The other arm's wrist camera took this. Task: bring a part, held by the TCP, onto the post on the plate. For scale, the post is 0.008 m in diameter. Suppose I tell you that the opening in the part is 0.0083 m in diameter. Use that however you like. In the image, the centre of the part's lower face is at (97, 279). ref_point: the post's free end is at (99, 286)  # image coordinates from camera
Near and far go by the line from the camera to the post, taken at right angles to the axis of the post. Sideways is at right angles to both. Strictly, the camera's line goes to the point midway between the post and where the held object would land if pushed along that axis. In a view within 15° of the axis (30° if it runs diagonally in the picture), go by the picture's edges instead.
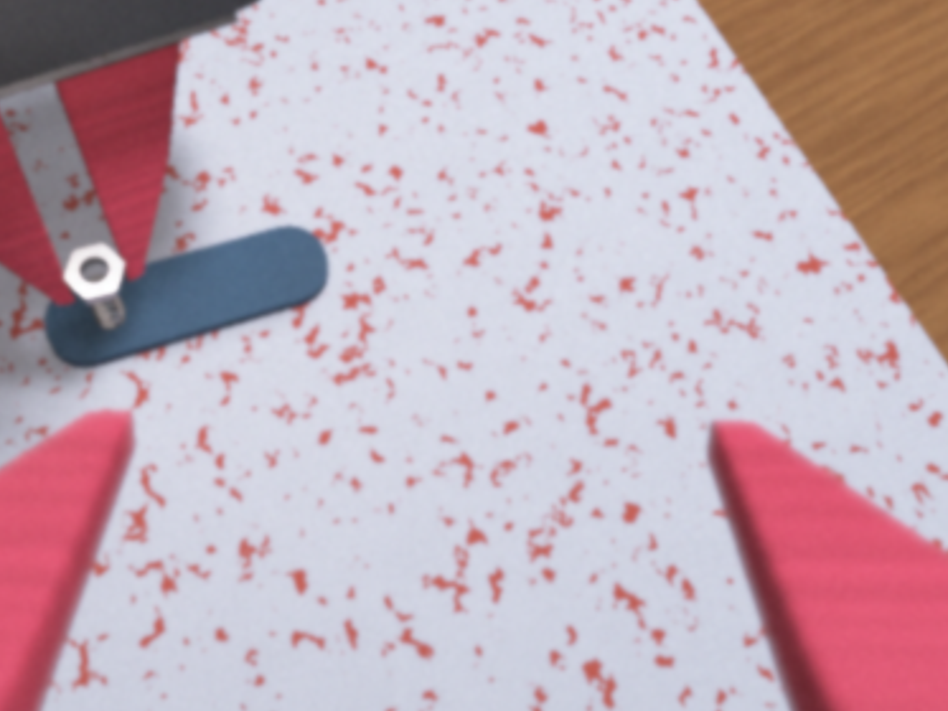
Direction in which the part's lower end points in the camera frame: [-0.15, 0.38, 0.91]
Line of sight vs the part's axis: 20.4°
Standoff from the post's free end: 4.0 mm
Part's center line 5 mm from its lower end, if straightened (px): (93, 270)
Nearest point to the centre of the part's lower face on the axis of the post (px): (96, 279)
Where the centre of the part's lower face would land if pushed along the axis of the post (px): (99, 285)

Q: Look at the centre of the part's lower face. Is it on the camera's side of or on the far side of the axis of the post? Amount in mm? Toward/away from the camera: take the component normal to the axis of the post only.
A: 0.0 mm
